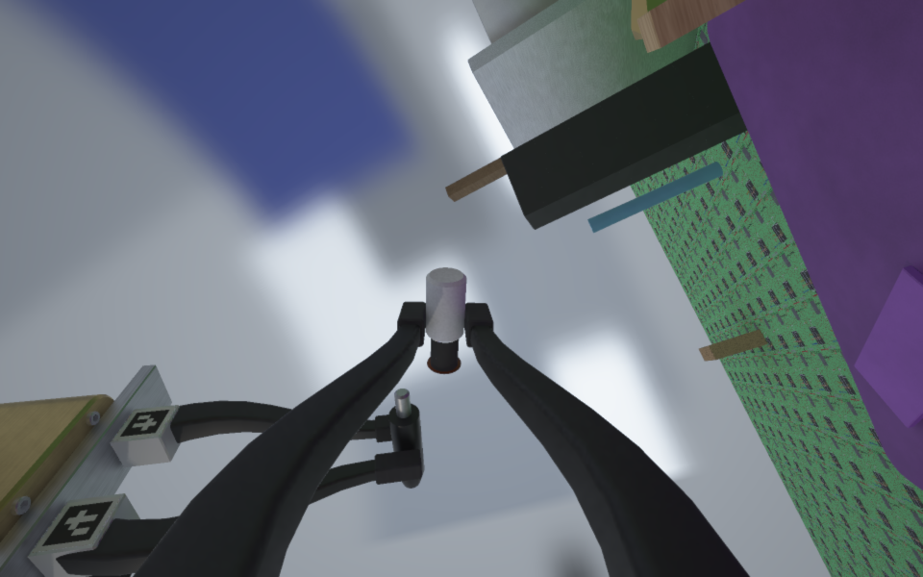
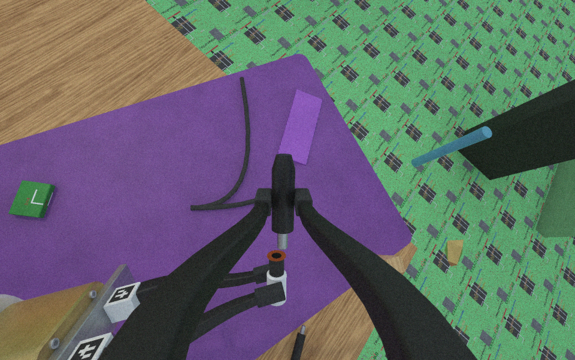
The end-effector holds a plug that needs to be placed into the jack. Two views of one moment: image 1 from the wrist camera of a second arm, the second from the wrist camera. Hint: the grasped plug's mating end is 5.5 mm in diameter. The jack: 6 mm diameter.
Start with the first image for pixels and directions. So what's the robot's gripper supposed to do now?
Tilt the plug's rear end 3 degrees left, pivoting on its tip. Shift the plug 15 mm right and 2 mm to the near side. Then guide it straight in.
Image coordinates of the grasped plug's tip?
(401, 392)
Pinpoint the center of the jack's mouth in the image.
(444, 362)
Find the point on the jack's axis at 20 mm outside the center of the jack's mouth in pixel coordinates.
(442, 406)
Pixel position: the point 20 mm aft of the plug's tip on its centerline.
(406, 431)
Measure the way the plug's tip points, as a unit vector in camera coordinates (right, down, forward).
[-0.02, -0.87, -0.50]
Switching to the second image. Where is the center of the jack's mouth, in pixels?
(276, 255)
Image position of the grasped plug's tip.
(282, 248)
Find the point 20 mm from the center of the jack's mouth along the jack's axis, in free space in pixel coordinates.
(276, 225)
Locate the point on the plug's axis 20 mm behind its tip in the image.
(282, 212)
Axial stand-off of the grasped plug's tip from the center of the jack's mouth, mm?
14 mm
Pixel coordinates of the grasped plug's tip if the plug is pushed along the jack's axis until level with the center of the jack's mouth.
(282, 271)
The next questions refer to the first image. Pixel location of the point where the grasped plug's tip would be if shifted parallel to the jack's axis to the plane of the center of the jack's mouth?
(400, 359)
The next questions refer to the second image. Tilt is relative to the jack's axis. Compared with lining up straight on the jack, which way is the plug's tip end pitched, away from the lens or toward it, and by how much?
Toward the lens, 3°
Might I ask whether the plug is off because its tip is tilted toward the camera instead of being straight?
Yes
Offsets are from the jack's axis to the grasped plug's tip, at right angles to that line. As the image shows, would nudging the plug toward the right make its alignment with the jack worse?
Yes
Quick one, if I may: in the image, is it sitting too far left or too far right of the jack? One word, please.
right
